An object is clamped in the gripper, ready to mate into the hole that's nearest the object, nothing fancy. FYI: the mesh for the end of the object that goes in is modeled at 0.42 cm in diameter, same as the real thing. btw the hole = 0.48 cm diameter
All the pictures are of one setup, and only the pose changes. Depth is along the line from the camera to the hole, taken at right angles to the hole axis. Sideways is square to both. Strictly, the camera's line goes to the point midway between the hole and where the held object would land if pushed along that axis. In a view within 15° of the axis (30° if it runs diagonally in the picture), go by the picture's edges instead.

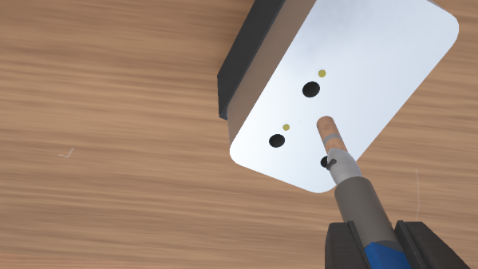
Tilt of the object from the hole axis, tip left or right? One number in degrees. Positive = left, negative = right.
0.0
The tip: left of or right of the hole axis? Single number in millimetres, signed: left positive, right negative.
0.0
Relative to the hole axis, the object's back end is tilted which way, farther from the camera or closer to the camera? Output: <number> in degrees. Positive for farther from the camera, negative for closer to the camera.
0.0
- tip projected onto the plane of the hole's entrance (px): [311, 89]

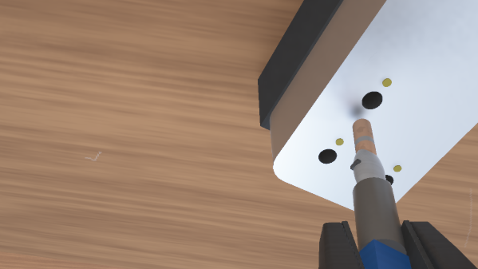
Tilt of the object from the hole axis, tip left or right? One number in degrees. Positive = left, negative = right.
-6.0
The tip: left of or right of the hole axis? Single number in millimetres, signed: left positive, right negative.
4.4
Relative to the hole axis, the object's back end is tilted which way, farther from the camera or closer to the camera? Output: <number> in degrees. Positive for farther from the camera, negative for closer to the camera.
-4.2
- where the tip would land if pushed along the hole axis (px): [358, 119]

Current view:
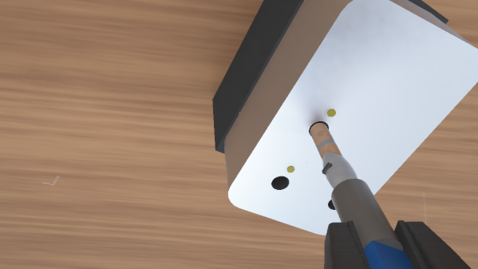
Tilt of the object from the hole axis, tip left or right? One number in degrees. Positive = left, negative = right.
2.1
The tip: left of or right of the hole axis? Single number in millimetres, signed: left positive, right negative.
0.1
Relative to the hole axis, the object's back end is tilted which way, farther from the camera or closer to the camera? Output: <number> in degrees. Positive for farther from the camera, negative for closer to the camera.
-2.5
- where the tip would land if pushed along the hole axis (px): [318, 129]
